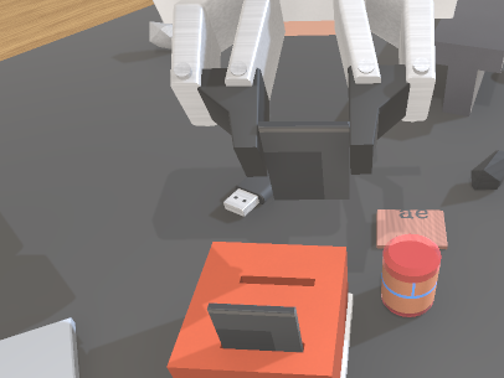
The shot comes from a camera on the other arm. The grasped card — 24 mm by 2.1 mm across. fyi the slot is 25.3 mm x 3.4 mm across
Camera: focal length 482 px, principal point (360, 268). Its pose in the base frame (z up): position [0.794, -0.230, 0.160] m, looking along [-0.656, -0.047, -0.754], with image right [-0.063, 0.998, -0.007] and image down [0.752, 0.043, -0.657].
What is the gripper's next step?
Tilt the grasped card's upper end 12° farther from the camera, pivoting on its lower end. Roll it 5° clockwise, as seen from its upper end. Move the grasped card 15 mm left and 14 mm closer to the camera. Then guide it straight in.
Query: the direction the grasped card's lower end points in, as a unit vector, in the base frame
[-0.21, -0.04, -0.98]
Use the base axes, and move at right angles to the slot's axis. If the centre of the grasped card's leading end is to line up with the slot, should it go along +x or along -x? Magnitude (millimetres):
17 mm +x
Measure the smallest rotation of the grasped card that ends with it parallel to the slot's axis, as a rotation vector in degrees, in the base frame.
[2, -12, 0]
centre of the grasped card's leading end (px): (311, 197)
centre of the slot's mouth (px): (277, 280)
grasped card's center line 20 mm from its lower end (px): (307, 154)
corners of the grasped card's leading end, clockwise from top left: (274, 195), (349, 194), (349, 199), (274, 200)
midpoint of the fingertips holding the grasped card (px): (306, 161)
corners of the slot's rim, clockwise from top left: (241, 275), (315, 278), (314, 286), (239, 283)
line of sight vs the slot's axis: 41°
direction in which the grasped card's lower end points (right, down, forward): [-0.02, 0.48, 0.88]
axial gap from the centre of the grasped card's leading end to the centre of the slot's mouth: 22 mm
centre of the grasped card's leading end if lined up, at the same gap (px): (267, 233)
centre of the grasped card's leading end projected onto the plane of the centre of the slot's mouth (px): (317, 245)
